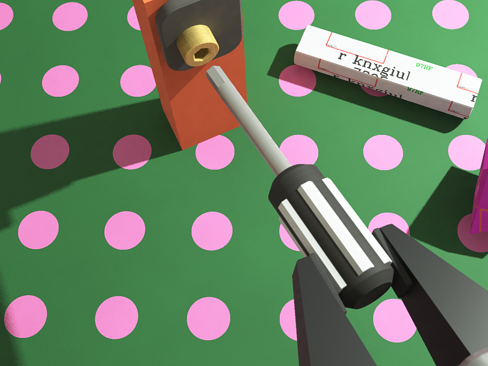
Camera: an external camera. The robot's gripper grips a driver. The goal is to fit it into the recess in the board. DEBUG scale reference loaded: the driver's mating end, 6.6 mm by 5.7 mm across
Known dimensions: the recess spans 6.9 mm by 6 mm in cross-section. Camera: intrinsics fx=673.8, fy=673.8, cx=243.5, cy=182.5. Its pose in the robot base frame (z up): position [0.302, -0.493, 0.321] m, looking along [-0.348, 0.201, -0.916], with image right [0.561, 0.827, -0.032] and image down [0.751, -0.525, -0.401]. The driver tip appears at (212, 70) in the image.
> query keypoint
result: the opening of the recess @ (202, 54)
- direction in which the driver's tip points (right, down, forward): [-0.49, -0.74, 0.46]

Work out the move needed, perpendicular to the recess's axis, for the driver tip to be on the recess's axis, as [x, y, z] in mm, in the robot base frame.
[0.0, 0.2, -3.8]
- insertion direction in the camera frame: [-0.42, -0.83, 0.38]
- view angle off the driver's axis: 53°

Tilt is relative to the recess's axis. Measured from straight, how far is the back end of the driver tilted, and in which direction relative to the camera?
5°, toward the camera

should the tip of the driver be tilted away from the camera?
no
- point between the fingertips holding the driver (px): (340, 247)
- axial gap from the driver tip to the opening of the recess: 11.0 mm
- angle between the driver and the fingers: 5°

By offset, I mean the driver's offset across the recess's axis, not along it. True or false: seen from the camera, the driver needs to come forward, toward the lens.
False

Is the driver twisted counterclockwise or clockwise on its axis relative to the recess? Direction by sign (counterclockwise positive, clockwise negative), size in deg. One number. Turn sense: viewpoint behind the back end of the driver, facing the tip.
-9

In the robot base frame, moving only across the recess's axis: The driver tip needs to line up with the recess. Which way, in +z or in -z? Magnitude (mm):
-z, 3.8 mm

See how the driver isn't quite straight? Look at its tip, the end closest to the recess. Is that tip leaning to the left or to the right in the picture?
Left

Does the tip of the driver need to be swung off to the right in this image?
Yes.
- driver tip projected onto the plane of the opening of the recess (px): (201, 49)
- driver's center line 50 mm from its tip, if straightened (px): (268, 178)
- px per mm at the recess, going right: 2.5
